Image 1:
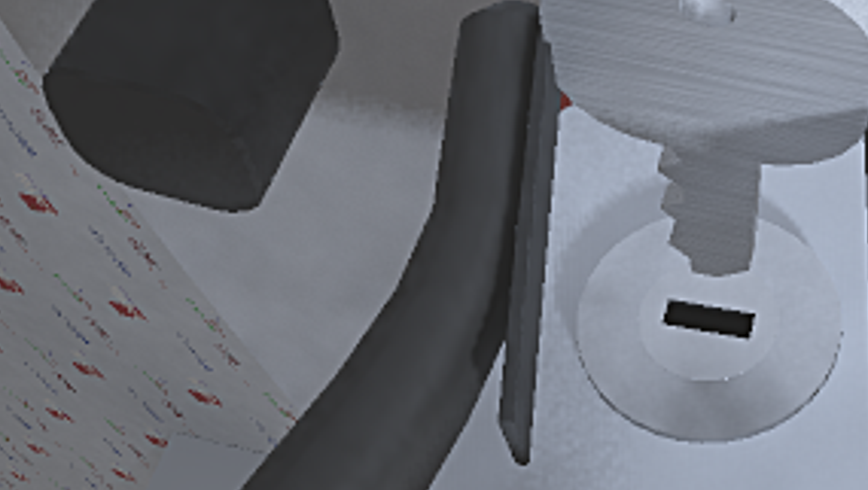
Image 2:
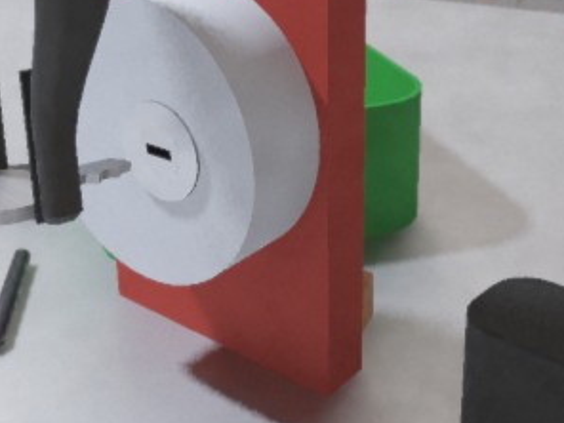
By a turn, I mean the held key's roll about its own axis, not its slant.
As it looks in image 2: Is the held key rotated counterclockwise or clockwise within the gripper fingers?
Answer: Clockwise
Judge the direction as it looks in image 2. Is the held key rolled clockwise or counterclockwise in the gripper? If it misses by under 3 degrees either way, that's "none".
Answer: Clockwise
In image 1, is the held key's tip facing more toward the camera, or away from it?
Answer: Away
